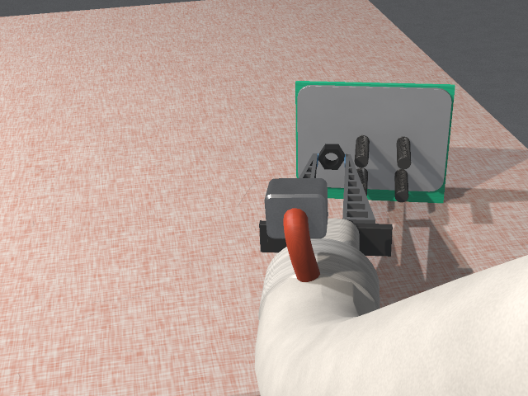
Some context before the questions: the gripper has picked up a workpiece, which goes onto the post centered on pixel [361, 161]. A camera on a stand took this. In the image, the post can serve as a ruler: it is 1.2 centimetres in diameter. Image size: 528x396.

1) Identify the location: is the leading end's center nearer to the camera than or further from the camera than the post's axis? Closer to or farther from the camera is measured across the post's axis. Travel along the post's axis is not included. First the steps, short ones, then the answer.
Leading end at [332, 154], post at [361, 161]
Gap along the axis ≈ 0.2 mm
Pushed straight on, it lands at [332, 153]
Its miss has a component of 5.1 px nearer to the camera
Scale that way ≈ 1.05 px/mm
Offset = 5.1 / 1.05 = 4.9 mm
Answer: Nearer
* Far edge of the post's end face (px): [360, 167]
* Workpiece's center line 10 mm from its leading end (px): [331, 159]
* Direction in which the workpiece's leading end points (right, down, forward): [0.15, -0.50, 0.85]
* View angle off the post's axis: 28°
